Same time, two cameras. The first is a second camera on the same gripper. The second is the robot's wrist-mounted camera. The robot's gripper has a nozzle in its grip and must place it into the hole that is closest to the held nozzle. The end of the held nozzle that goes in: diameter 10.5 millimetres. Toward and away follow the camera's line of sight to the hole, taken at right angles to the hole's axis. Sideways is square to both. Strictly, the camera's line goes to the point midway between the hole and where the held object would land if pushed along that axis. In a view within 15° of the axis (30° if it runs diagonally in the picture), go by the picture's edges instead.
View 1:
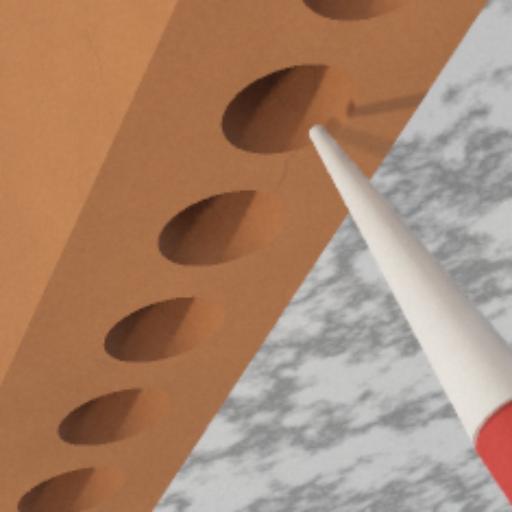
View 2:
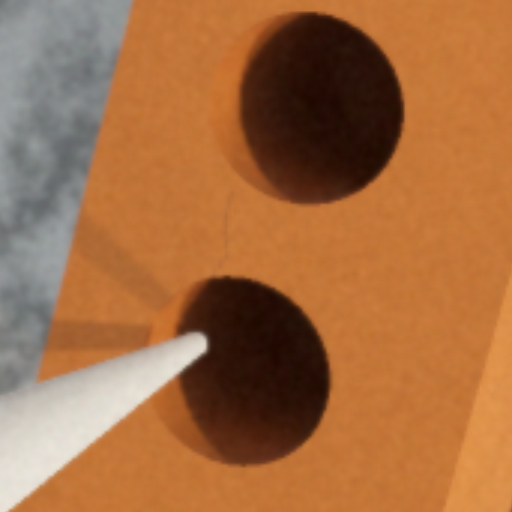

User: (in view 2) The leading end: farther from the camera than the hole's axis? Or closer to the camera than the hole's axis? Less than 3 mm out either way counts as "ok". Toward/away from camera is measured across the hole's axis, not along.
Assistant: ok
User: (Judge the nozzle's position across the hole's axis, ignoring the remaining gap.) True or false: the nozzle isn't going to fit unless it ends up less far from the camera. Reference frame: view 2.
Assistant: True
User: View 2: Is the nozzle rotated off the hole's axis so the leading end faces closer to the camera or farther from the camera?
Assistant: closer
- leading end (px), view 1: [316, 130]
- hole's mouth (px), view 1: [291, 110]
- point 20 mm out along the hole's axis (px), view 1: [340, 237]
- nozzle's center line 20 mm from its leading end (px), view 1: [390, 240]
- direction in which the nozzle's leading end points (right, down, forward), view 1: [-0.56, -0.70, 0.45]
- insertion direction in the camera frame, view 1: [-0.40, -0.80, 0.45]
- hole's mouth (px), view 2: [234, 371]
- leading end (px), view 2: [196, 342]
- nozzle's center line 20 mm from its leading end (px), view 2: [93, 399]
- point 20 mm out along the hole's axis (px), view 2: [167, 409]
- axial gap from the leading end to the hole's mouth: 1.8 mm
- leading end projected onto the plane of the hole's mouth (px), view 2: [202, 340]
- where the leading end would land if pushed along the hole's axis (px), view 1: [311, 119]
